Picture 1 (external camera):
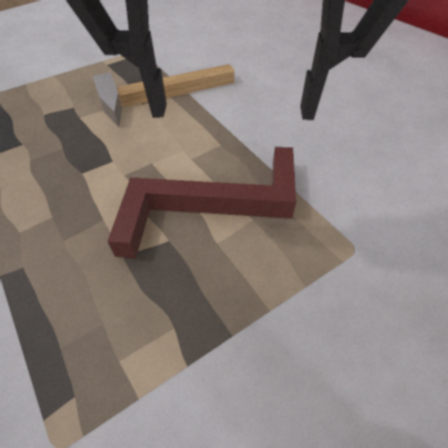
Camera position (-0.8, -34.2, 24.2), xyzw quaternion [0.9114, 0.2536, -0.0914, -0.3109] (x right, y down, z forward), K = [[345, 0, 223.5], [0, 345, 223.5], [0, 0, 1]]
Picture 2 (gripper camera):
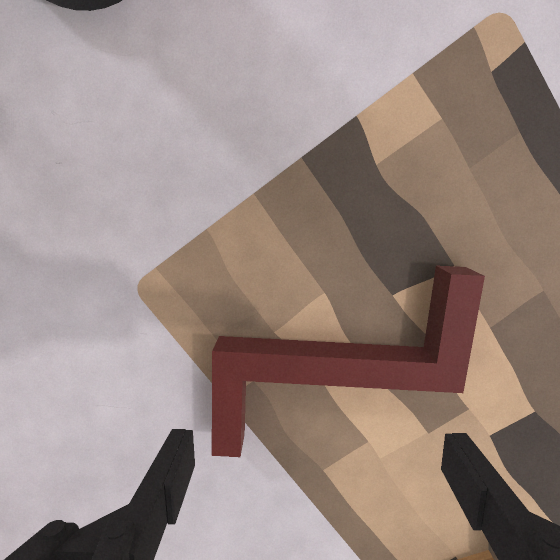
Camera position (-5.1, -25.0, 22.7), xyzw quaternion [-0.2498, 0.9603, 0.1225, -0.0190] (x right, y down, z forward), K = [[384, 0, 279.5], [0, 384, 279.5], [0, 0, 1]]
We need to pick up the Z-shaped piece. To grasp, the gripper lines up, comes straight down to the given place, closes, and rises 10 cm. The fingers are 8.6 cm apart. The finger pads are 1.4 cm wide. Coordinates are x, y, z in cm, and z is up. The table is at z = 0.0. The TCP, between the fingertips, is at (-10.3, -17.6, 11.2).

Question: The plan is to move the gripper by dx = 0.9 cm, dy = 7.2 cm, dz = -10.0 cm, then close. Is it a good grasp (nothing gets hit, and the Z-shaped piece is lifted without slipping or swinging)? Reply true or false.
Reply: true

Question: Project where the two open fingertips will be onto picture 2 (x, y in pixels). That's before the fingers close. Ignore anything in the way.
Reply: (171, 421) and (305, 422)

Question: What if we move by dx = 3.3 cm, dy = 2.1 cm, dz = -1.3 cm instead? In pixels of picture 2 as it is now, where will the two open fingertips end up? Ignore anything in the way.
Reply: (101, 427) and (324, 431)

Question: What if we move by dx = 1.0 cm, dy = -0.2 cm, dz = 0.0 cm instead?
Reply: (171, 429) and (422, 433)

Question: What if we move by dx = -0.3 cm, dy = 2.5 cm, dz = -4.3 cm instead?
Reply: (198, 429) and (380, 431)

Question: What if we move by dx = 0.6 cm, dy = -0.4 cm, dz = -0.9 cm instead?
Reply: (189, 416) and (425, 419)
